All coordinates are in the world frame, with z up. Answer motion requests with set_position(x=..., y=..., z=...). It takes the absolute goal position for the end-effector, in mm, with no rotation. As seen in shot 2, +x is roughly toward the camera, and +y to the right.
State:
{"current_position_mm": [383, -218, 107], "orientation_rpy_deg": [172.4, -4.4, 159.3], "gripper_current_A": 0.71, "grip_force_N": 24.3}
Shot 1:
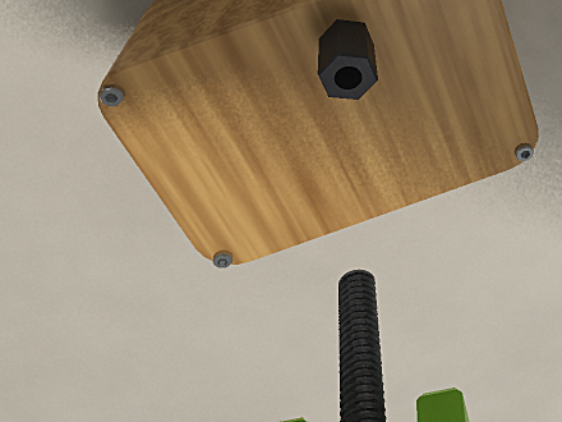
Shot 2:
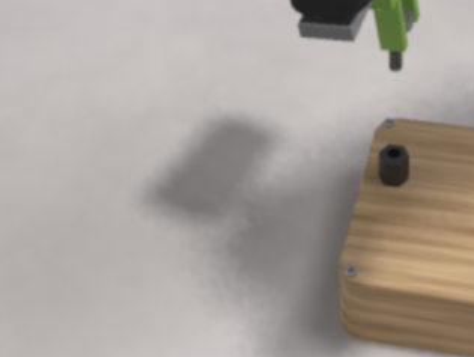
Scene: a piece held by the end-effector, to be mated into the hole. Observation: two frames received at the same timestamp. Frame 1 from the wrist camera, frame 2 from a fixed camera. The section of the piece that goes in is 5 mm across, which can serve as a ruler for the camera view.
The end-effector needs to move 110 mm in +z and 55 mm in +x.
set_position(x=438, y=-218, z=217)
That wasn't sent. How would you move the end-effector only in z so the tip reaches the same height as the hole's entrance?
set_position(x=383, y=-218, z=63)
